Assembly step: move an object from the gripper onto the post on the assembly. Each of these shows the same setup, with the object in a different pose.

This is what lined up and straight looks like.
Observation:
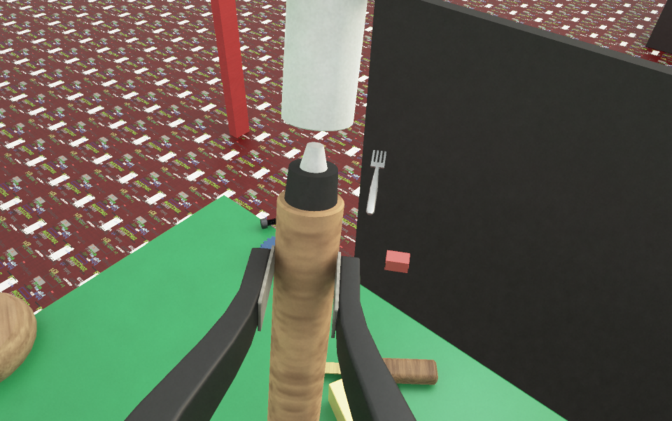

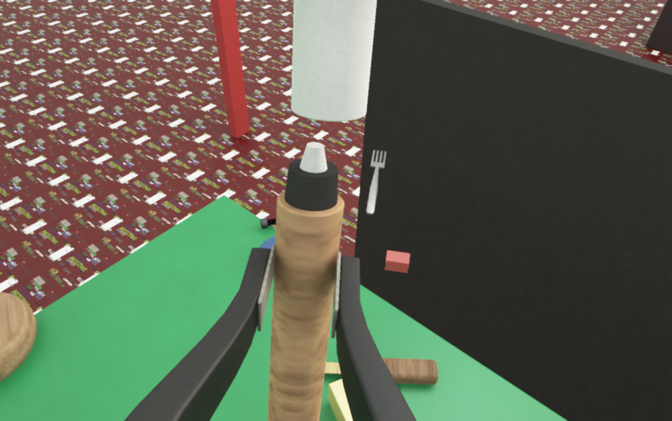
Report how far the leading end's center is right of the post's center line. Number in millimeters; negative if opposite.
2.5

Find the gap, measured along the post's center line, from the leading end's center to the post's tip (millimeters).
9.9 mm

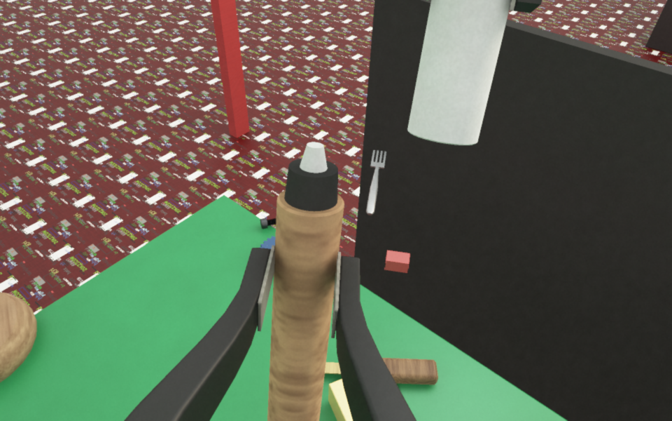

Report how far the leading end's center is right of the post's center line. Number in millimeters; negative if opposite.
31.2

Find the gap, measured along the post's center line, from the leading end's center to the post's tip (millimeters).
4.7 mm
